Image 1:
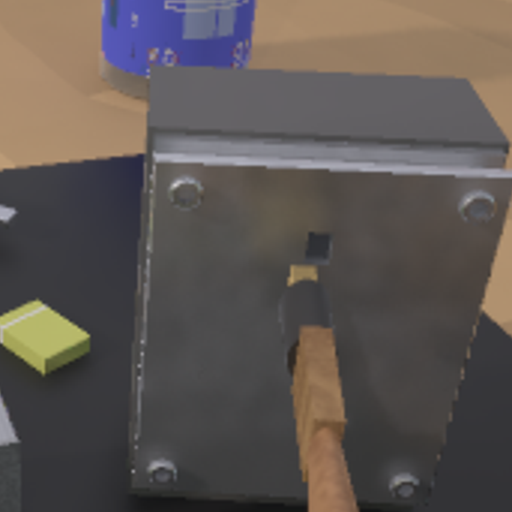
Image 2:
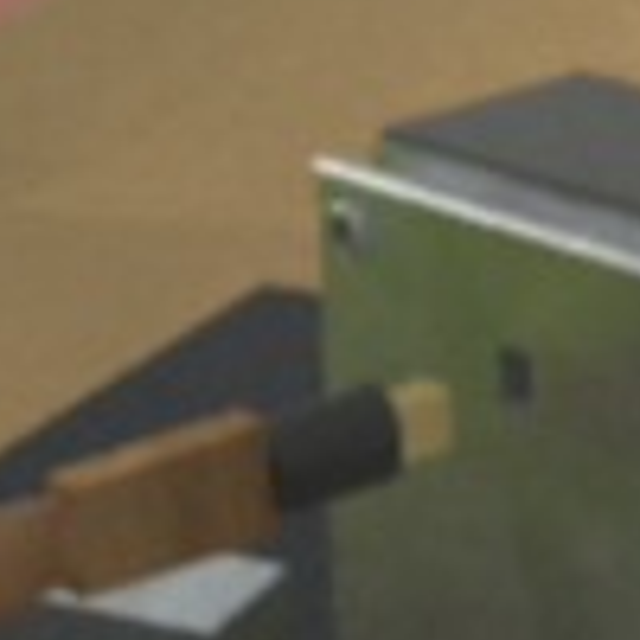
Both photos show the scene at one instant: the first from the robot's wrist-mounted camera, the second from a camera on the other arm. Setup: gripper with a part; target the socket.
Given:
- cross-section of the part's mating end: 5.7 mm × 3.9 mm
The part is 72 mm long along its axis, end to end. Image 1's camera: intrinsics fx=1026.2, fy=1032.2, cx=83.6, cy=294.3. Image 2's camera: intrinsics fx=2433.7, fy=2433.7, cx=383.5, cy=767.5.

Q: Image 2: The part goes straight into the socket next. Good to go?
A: Not yet. Move the part 4.1 mm toward the viewer. Then guide it straight in.
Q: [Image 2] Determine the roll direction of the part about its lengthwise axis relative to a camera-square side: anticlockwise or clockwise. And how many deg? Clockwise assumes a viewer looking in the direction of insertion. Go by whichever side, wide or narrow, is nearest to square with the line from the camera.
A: Can't tell exactly from this view: probably between 38° clockwise and 0°. I'd look again from closer, or from another side.
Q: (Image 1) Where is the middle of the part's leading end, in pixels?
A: [301, 280]
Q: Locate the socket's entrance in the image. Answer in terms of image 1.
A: [319, 248]
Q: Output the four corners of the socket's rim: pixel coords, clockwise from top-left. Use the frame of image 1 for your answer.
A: [308, 232], [334, 233], [328, 265], [303, 263]
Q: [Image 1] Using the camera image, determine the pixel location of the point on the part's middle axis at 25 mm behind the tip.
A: [313, 372]
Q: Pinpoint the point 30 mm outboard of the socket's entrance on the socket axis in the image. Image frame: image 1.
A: [345, 355]
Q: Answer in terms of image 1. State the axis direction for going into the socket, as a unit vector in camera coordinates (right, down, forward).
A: [0.06, -0.54, 0.84]
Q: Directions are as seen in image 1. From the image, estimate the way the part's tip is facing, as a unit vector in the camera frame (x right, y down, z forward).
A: [0.11, -0.53, 0.84]
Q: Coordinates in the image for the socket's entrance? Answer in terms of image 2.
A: [516, 380]
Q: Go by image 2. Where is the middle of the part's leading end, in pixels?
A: [439, 411]
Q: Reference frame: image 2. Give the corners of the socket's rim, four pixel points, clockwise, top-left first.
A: [500, 344], [532, 355], [531, 416], [500, 404]
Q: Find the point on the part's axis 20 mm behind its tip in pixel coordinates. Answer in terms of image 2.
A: [271, 468]
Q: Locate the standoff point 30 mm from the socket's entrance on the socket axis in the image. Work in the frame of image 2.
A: [274, 472]
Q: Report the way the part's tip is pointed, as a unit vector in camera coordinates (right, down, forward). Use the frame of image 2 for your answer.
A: [0.77, -0.34, 0.54]
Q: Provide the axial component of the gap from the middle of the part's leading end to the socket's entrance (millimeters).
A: 6.8
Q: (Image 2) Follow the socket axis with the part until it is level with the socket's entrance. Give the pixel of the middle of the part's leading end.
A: [490, 392]
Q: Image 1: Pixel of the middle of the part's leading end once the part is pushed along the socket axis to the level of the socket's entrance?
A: [296, 259]
